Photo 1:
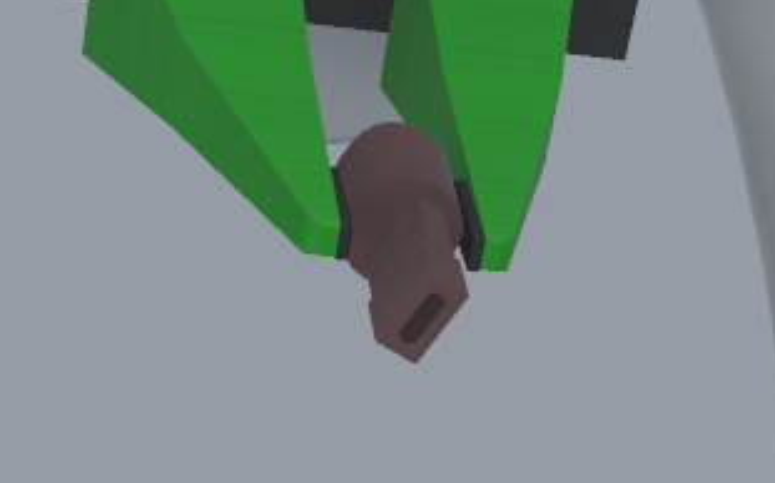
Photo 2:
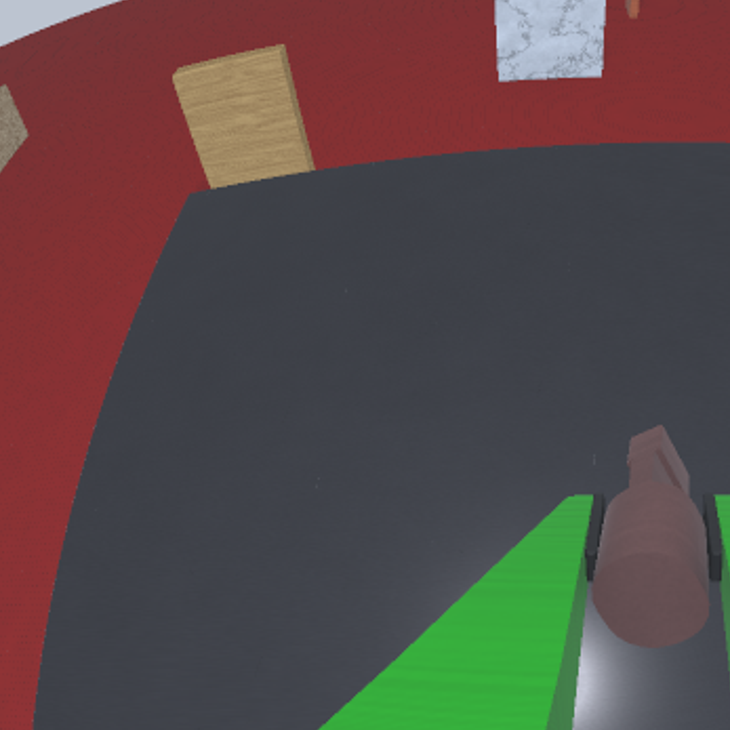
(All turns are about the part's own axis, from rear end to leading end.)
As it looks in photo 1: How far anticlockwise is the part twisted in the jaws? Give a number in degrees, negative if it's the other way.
-26.3

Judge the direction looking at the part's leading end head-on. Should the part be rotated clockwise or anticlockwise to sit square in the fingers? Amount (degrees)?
26.3 deg anticlockwise

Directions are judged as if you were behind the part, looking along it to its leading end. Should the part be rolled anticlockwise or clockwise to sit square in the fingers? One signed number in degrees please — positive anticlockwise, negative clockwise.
-26.3
